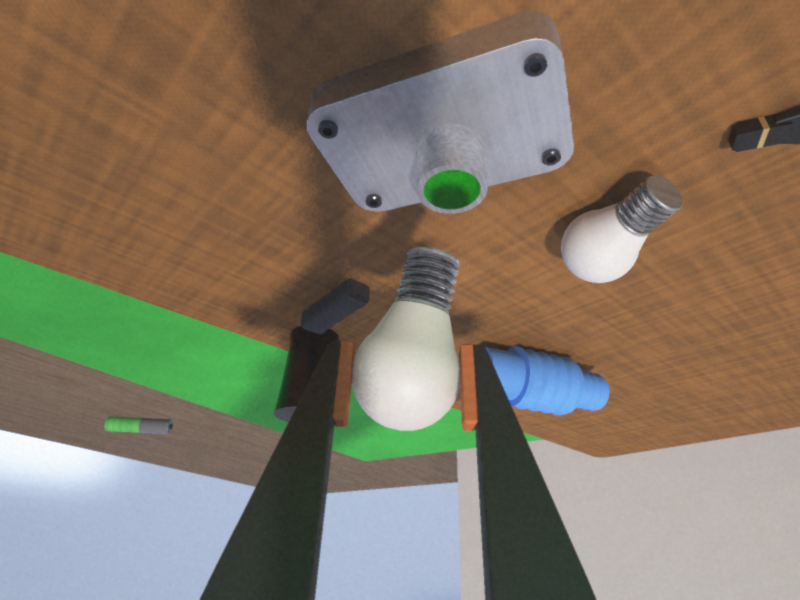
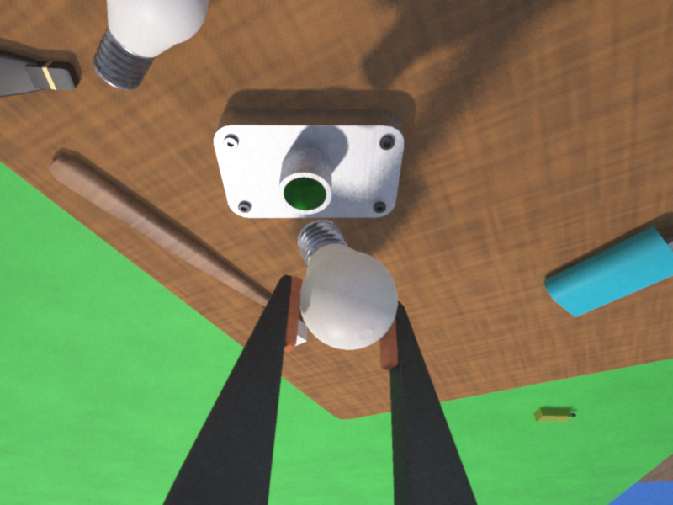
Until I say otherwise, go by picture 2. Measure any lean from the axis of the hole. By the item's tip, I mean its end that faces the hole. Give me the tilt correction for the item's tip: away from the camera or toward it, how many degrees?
Toward the camera, 12°
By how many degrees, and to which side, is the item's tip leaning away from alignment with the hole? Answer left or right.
16 degrees, left
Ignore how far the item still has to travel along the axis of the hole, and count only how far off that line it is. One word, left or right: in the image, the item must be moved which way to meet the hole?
left
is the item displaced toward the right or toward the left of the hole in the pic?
toward the right
